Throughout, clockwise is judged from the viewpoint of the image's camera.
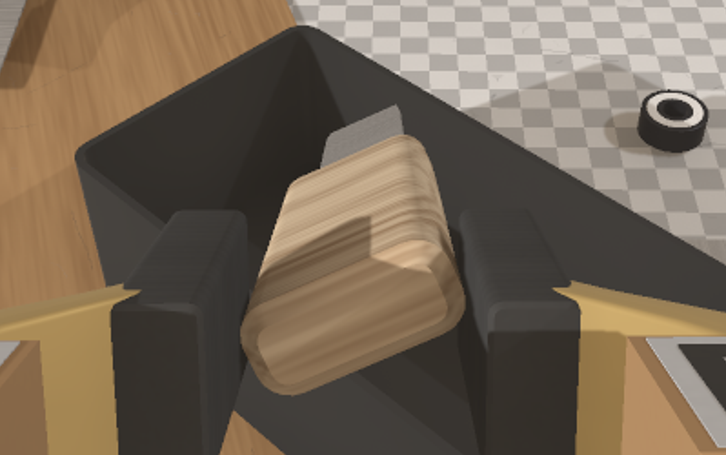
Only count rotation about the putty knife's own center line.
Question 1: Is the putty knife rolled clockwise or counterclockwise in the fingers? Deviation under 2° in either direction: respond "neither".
Counterclockwise

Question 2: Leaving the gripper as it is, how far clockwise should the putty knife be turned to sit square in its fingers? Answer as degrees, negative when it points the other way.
24
